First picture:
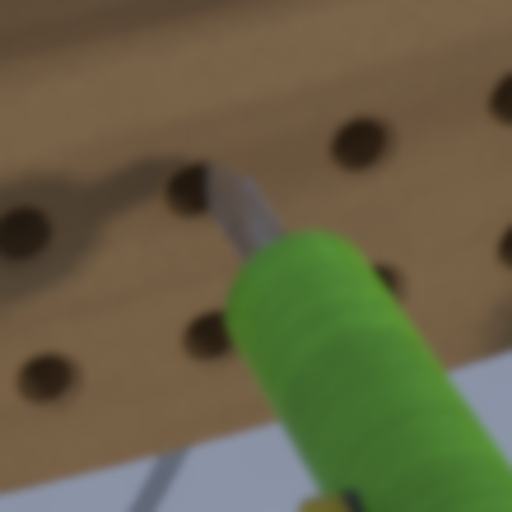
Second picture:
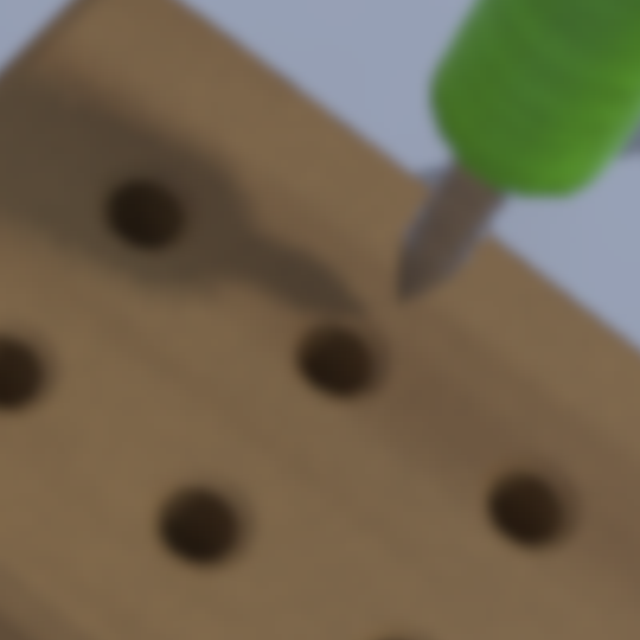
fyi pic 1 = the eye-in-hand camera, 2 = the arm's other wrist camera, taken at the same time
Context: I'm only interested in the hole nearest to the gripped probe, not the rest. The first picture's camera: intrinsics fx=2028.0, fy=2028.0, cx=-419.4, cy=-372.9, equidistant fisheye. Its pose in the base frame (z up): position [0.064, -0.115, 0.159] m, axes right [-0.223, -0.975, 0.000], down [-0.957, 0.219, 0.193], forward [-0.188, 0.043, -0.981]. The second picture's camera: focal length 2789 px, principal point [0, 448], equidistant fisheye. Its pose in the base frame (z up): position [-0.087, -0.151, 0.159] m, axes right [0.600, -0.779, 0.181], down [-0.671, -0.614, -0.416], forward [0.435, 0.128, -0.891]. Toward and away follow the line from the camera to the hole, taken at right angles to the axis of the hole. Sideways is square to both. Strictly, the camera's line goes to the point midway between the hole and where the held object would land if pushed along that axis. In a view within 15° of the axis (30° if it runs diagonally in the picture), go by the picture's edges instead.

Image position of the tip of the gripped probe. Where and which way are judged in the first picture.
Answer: [211, 163]

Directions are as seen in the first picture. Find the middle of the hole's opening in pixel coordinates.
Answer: [195, 195]

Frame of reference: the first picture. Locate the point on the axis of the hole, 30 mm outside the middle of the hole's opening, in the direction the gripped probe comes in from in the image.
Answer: [331, 420]

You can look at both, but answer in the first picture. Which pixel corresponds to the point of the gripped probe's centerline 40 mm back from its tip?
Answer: [416, 484]

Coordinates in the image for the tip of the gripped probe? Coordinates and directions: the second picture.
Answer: [400, 301]

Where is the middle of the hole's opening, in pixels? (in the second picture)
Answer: [338, 354]

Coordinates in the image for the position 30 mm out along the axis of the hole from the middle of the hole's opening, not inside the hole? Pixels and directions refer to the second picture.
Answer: [533, 49]

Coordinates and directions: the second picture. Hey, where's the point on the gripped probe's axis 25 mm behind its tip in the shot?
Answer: [566, 46]

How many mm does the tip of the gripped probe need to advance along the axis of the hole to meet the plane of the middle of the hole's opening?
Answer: 2.3 mm

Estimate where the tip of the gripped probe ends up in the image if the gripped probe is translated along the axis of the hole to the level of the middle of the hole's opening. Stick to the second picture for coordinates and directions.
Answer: [386, 321]

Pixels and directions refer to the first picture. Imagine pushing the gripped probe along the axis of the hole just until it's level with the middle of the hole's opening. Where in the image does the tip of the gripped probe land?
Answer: [202, 149]

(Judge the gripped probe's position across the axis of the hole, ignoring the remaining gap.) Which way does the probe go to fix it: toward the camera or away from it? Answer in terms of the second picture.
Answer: Toward the camera, 3.4 mm.
